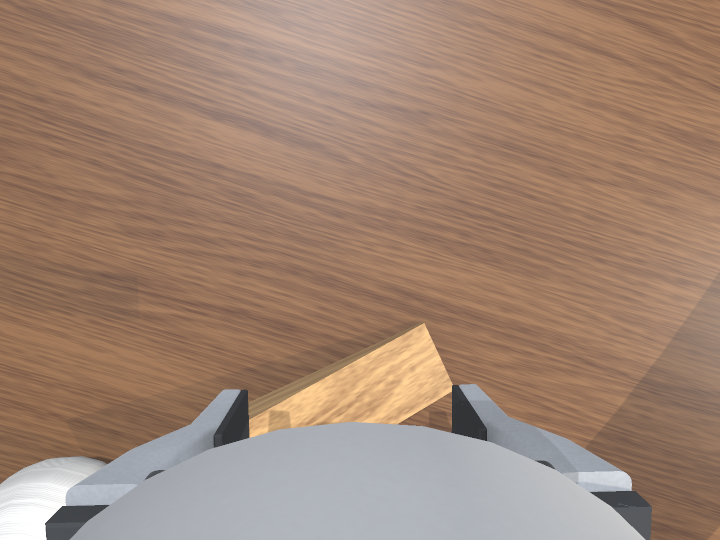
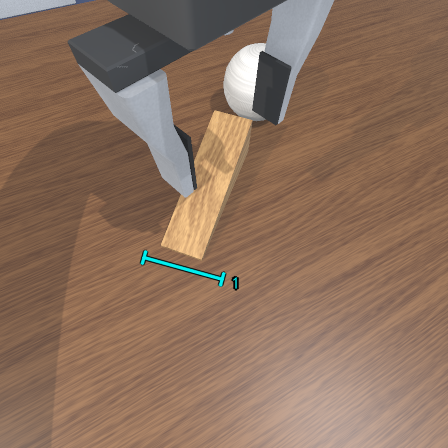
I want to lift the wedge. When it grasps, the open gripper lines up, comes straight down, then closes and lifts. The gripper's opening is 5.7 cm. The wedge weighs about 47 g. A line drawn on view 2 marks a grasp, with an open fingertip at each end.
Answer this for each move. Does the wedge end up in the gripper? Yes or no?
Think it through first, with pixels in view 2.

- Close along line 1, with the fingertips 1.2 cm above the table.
Open fingertips: [144, 257] and [222, 279]
Way in: clear.
Between the pads: nothing. They close 3.8 cm to the side of it.
Answer: No
